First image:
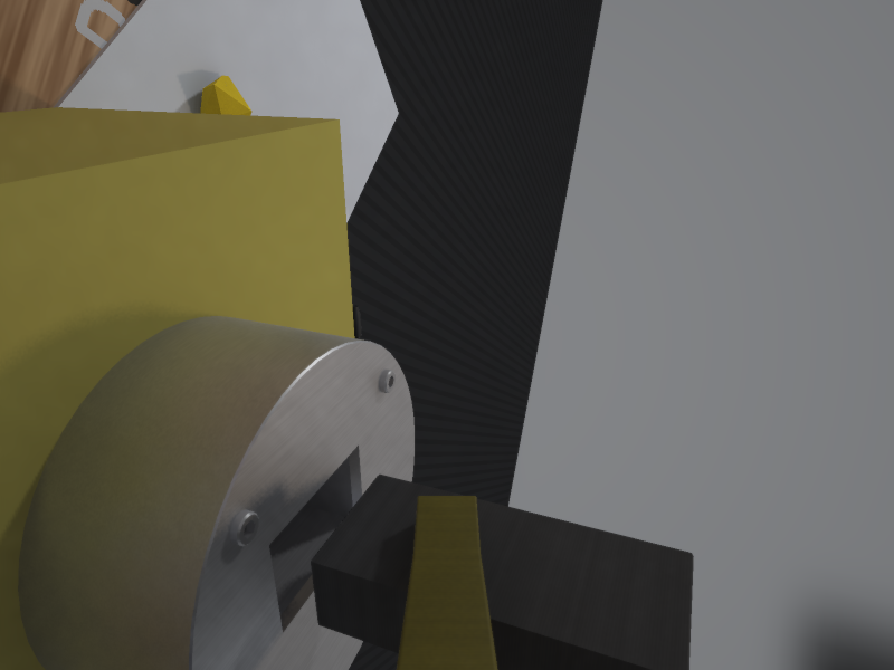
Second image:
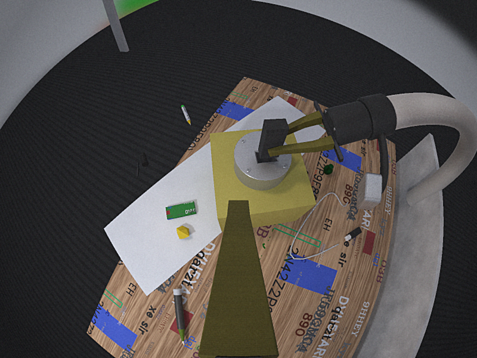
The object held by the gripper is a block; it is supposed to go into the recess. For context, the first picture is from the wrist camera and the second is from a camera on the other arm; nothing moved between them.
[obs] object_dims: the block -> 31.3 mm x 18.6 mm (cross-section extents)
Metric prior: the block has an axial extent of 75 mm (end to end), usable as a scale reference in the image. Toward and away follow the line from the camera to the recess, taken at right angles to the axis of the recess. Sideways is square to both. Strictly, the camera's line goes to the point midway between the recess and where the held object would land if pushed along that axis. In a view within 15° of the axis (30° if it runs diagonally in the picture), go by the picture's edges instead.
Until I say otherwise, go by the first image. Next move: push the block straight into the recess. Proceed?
Yes. It's lined up and straight, so push it straight in.
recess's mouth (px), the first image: (323, 532)
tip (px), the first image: (349, 544)
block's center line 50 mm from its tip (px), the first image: (559, 607)
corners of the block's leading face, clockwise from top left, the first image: (377, 476), (380, 530), (317, 621), (310, 561)
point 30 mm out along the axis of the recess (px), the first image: (438, 565)
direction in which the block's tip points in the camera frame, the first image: [-0.93, -0.15, 0.33]
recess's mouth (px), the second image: (266, 156)
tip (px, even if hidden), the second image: (268, 153)
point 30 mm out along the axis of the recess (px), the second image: (269, 145)
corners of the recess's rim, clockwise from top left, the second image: (255, 151), (275, 149), (277, 160), (258, 162)
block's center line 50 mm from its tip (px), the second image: (273, 134)
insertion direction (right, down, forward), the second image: [-0.03, 0.43, 0.90]
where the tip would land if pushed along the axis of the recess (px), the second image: (267, 155)
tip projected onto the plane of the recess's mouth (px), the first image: (320, 535)
